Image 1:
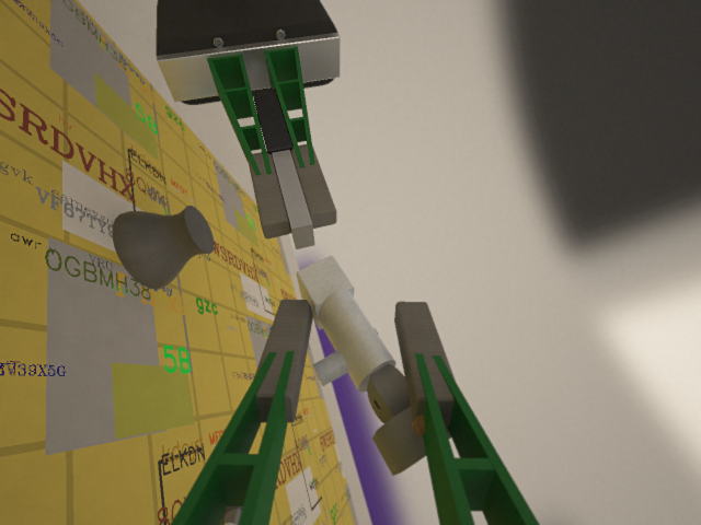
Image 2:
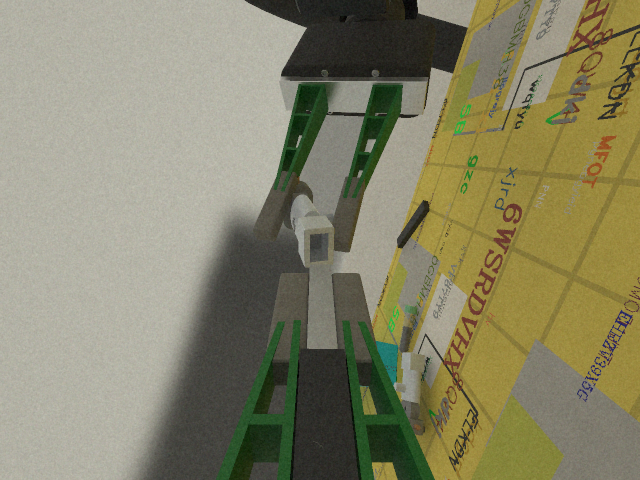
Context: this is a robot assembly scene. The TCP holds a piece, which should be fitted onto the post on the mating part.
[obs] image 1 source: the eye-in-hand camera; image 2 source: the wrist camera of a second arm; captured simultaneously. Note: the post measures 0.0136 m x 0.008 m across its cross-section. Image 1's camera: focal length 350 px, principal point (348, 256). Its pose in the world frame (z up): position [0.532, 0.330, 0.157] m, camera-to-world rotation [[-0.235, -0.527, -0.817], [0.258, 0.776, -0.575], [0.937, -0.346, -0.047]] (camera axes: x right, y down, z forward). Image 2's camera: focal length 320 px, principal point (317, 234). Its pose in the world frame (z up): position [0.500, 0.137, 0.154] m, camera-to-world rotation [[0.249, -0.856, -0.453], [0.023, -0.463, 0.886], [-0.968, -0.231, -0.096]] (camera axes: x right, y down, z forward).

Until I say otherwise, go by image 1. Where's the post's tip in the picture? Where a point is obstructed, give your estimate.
(303, 237)
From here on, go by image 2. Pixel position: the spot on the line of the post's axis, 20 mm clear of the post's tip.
(319, 255)
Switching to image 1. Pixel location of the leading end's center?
(316, 277)
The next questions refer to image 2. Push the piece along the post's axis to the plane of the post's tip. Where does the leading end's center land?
(319, 272)
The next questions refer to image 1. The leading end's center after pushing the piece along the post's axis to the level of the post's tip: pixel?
(303, 232)
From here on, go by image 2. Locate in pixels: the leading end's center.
(319, 247)
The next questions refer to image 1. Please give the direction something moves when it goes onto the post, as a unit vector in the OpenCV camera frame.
[-0.28, -0.80, 0.53]
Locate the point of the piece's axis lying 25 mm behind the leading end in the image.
(352, 336)
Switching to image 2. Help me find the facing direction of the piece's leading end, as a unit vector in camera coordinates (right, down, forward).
[0.24, 0.41, -0.88]
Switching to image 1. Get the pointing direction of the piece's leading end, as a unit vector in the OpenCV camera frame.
[-0.50, -0.72, 0.48]
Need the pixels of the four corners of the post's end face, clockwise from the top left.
(291, 228), (312, 224), (315, 245), (295, 249)
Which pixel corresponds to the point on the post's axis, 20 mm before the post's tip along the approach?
(315, 279)
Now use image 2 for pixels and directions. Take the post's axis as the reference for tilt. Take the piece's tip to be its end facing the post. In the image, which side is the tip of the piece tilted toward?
Right
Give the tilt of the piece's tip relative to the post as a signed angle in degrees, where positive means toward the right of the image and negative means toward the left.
+13.5°
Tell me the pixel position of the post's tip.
(320, 279)
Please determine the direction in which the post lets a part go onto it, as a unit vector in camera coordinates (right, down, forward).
[0.00, 0.42, -0.91]
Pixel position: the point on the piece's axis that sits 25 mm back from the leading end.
(307, 226)
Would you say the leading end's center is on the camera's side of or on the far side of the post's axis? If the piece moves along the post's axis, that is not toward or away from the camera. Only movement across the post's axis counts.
camera's side
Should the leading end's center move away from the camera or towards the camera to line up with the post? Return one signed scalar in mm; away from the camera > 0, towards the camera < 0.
3
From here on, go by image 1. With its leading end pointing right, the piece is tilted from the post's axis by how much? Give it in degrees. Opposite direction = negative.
-13.5
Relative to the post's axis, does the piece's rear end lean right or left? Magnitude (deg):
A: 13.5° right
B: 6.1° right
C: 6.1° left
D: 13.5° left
A
